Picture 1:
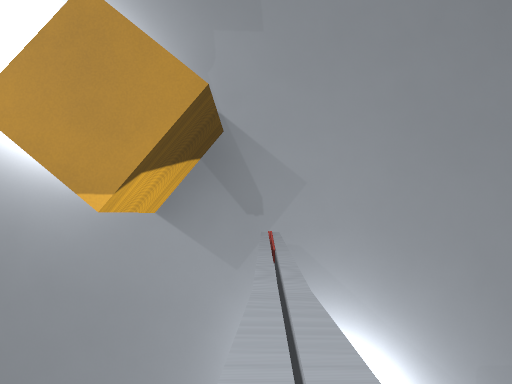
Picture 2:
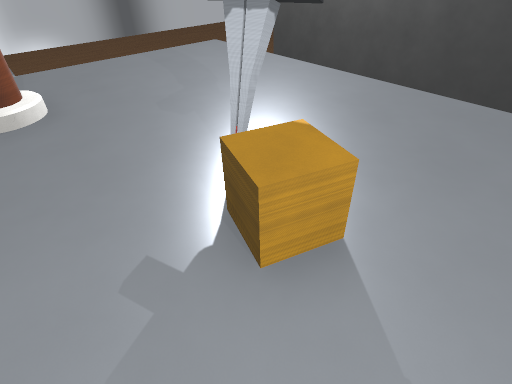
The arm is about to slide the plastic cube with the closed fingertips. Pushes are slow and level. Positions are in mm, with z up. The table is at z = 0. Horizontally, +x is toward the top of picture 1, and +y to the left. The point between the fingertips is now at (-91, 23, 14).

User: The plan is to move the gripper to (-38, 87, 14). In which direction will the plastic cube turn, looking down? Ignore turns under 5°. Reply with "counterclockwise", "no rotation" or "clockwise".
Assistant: no rotation
